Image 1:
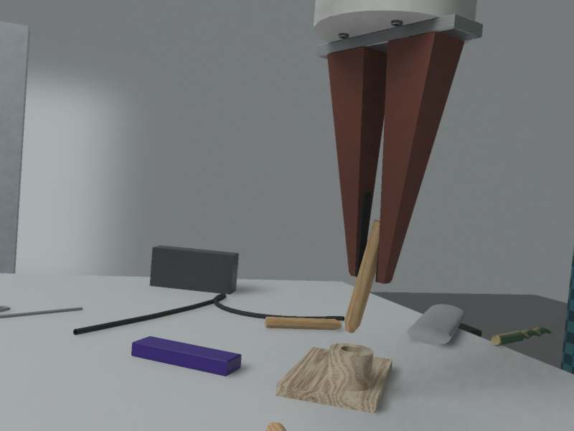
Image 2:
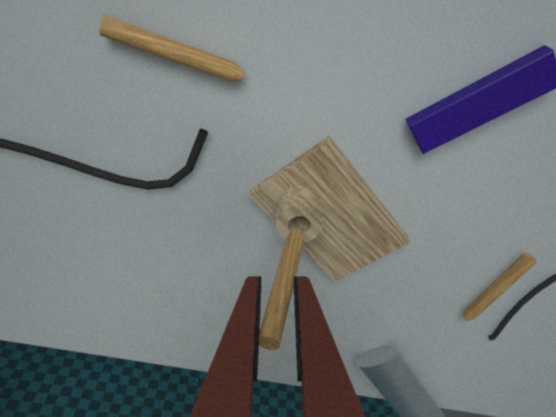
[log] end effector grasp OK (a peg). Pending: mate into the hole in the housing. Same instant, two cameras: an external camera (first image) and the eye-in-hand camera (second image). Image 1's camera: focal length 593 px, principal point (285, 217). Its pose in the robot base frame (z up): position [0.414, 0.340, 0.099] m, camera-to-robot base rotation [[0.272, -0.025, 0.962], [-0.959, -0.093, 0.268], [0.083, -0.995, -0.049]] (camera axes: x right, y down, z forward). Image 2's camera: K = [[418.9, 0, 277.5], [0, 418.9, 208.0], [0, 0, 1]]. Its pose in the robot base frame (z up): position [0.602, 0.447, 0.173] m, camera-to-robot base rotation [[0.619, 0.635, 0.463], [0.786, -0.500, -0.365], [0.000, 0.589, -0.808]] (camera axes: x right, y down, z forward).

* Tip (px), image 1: (349, 331)
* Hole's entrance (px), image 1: (351, 349)
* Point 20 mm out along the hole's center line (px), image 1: (355, 308)
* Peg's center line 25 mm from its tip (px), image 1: (364, 282)
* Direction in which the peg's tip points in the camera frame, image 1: [-0.25, 0.95, 0.18]
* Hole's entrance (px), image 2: (299, 225)
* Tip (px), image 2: (296, 232)
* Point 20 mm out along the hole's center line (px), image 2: (301, 254)
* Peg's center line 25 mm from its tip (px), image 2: (285, 275)
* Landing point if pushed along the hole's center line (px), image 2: (296, 218)
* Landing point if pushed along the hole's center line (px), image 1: (348, 350)

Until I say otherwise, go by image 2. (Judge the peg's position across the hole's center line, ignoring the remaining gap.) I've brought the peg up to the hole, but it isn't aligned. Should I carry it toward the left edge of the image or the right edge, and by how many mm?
The right edge, 1.3 mm

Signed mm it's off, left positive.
1.3 mm

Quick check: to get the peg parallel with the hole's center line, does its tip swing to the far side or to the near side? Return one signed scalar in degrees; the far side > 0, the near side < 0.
3

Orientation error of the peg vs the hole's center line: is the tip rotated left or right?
Right

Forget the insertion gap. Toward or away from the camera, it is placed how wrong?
Too much toward the camera

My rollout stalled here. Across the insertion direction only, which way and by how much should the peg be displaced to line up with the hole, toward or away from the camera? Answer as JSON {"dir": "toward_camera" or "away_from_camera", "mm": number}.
{"dir": "away_from_camera", "mm": 3.8}
